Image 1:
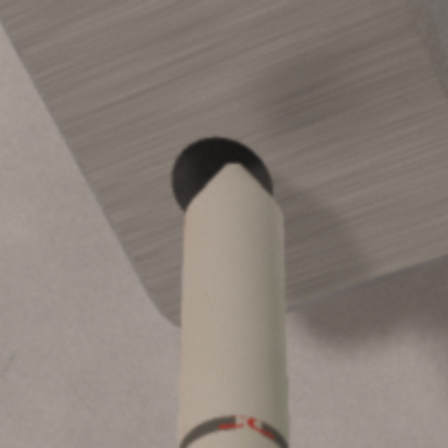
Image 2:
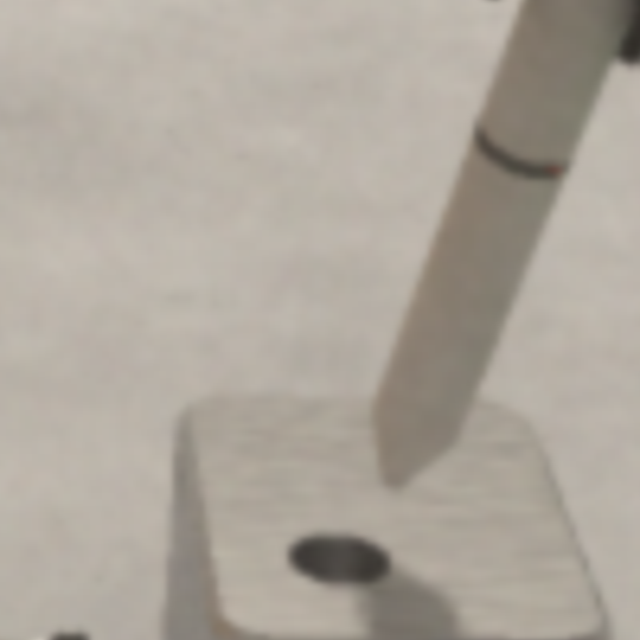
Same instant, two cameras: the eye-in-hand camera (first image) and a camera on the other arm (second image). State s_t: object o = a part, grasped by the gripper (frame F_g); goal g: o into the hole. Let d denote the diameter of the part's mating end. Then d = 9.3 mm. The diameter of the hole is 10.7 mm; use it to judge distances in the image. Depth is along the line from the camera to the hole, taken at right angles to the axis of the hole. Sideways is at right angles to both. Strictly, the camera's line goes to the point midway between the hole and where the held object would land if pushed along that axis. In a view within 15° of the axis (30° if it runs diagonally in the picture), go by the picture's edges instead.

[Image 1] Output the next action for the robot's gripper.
Tilt the part's rear end 16 degrees left, pivoting on its tip. Move the part 6.0 mm away from the camera. Then slide it straight in.
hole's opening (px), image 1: (221, 186)
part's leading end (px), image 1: (233, 173)
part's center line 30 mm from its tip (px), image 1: (233, 369)
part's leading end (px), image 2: (391, 482)
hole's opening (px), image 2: (339, 559)
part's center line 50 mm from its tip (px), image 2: (551, 72)
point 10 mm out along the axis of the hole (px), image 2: (348, 473)
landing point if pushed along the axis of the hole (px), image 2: (384, 544)
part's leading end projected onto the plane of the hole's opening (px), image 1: (251, 142)
